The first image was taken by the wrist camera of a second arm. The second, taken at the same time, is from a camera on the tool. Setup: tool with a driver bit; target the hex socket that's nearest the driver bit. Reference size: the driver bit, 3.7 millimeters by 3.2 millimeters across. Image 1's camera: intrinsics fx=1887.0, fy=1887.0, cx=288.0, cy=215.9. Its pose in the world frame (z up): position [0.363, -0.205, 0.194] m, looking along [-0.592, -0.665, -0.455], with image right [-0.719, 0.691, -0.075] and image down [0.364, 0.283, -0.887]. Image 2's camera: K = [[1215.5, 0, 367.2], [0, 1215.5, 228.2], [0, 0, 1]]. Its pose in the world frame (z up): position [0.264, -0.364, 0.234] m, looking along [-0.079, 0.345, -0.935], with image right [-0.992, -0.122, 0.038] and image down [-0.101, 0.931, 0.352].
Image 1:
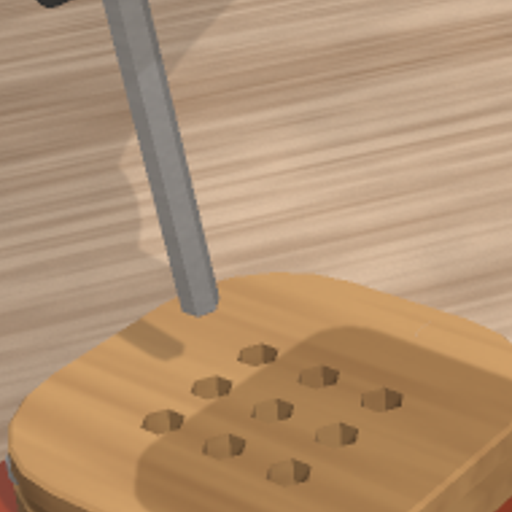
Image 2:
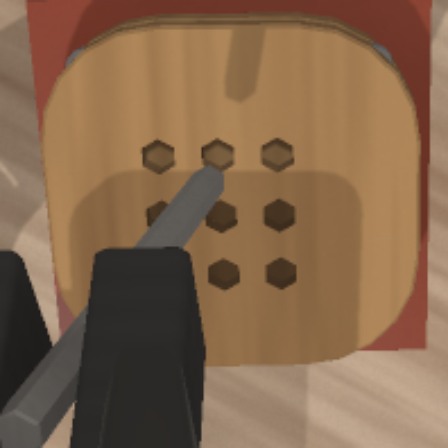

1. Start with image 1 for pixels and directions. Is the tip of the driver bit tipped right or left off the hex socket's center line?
Right

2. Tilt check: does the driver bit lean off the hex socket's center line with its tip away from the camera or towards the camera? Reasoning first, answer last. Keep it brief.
If it were straight, the driver bit would be seen about 60° from end-on
It's seen about 54° from end-on
Its back end leans 60 - 54 = 6° towards the camera, so its tip points away from the camera
=> Away
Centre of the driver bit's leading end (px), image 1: [201, 306]
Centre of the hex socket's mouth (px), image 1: [211, 387]
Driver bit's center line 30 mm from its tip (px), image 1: [129, 17]
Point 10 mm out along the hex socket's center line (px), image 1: [201, 293]
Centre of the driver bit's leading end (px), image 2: [209, 180]
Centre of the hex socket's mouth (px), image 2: [218, 156]
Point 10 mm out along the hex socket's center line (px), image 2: [210, 184]
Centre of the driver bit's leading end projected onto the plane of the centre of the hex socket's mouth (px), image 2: [216, 156]
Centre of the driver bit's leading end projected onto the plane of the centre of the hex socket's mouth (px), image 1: [210, 388]

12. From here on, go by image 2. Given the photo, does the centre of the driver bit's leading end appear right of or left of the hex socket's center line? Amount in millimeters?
Left, 0.2 mm
